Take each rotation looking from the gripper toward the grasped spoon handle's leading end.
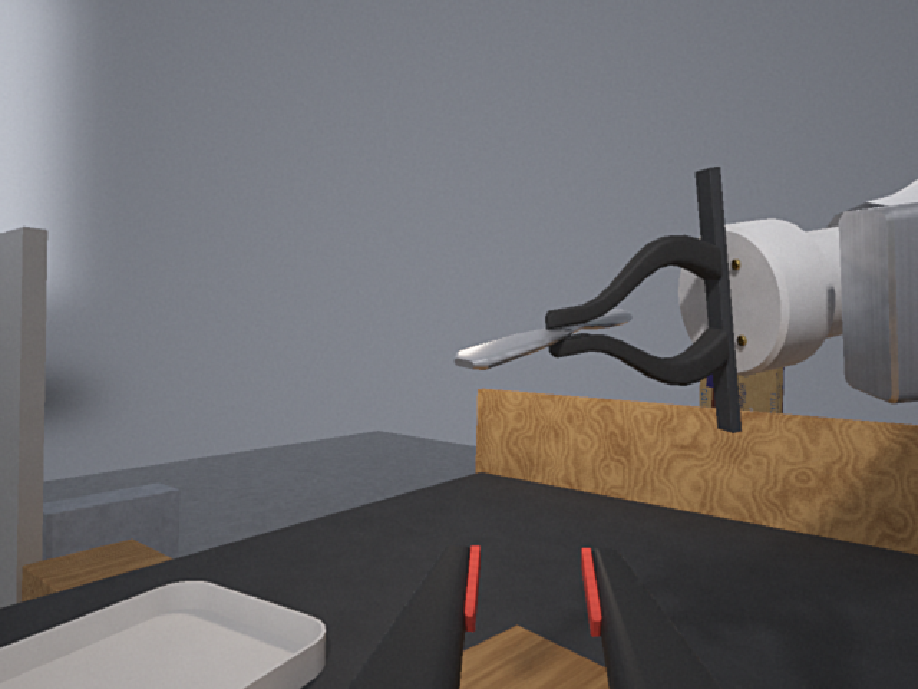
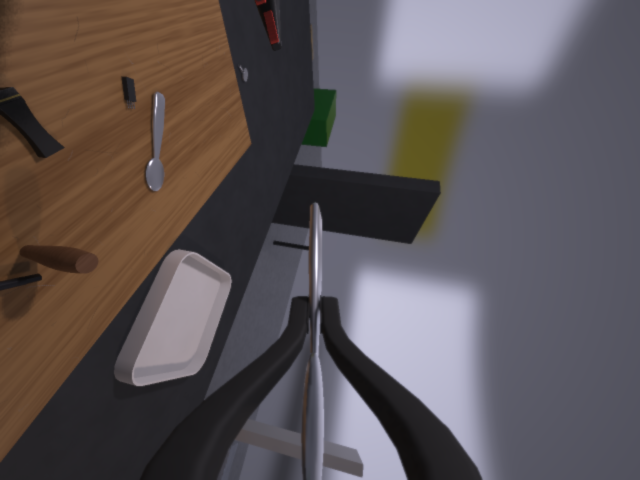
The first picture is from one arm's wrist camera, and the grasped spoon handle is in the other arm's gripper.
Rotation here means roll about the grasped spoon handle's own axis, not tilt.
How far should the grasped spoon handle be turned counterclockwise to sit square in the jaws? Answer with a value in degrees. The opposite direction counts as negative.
-10

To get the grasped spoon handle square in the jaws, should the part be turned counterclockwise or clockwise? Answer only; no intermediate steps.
Clockwise
